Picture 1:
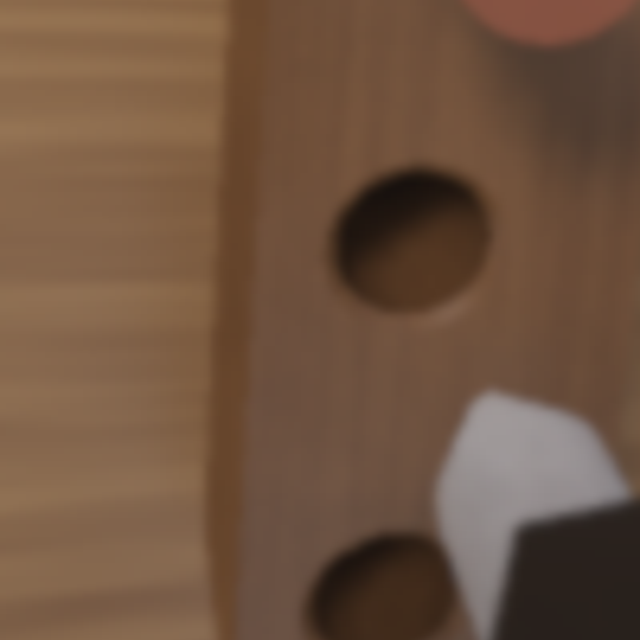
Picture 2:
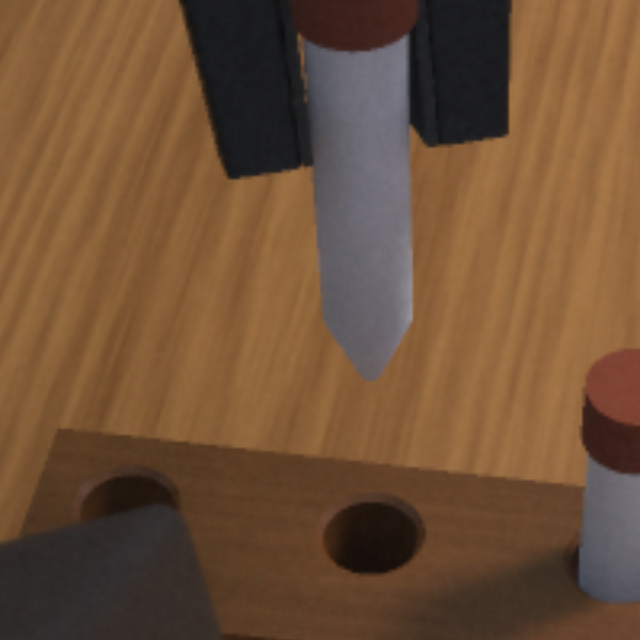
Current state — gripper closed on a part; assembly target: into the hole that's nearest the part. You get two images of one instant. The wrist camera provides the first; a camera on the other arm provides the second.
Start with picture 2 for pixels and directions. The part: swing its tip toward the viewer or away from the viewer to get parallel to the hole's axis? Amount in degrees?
0.0°

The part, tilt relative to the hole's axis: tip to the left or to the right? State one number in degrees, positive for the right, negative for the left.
0.0

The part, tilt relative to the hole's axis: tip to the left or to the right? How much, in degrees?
0.0°
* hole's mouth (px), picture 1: [416, 248]
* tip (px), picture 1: [489, 412]
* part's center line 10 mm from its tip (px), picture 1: [517, 473]
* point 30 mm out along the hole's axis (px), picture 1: [476, 382]
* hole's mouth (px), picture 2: [370, 533]
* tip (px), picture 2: [370, 372]
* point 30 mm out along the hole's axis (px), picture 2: [364, 409]
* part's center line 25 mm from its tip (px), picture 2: [364, 247]
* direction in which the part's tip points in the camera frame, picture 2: [-0.01, 0.56, 0.83]
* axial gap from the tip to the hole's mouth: 37.7 mm
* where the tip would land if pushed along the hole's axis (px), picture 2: [378, 531]
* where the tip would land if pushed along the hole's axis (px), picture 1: [411, 237]
